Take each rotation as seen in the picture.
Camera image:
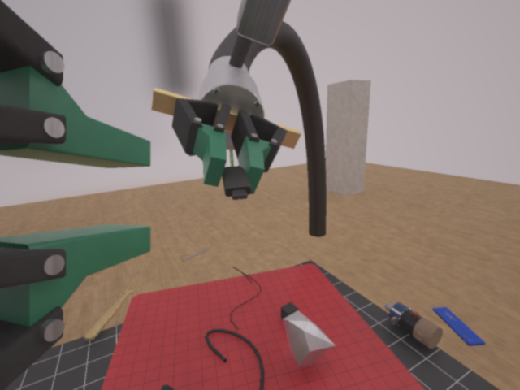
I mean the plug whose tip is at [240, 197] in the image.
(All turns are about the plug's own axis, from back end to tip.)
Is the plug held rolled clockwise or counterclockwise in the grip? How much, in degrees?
counterclockwise, 19 deg
